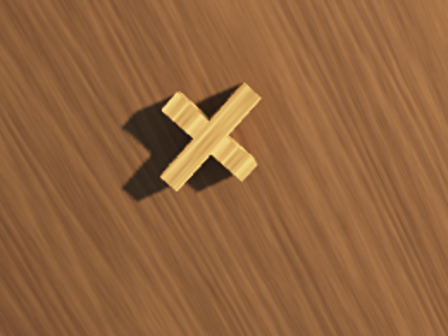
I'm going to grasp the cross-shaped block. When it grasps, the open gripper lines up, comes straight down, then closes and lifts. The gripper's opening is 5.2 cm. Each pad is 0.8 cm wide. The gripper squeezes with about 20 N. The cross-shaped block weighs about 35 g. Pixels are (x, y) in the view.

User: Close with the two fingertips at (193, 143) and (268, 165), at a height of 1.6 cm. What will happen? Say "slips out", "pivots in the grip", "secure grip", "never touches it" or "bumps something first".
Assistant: bumps something first
